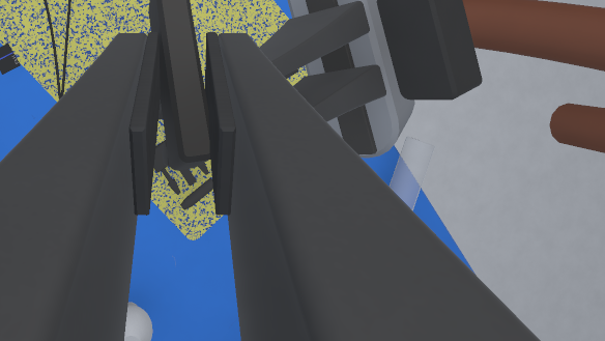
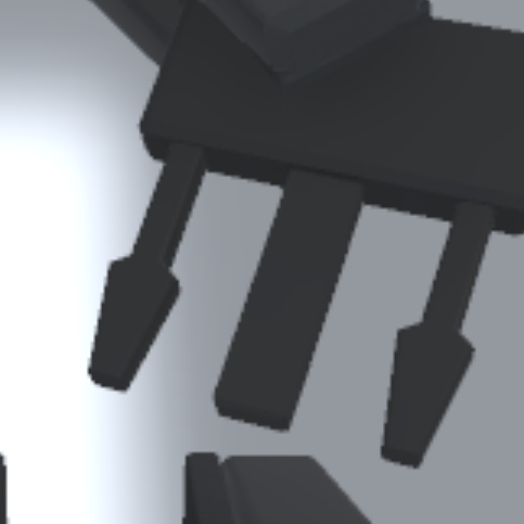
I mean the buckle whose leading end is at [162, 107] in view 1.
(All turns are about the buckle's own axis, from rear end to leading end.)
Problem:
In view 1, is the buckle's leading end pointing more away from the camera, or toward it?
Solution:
away
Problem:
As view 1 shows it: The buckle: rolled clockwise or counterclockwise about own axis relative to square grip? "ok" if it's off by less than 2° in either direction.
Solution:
counterclockwise
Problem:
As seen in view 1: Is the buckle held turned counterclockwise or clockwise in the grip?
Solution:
counterclockwise
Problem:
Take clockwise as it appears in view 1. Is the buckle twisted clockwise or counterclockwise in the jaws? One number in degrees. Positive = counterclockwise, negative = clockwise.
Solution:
+9
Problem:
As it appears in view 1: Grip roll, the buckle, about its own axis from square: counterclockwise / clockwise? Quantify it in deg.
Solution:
counterclockwise, 9°
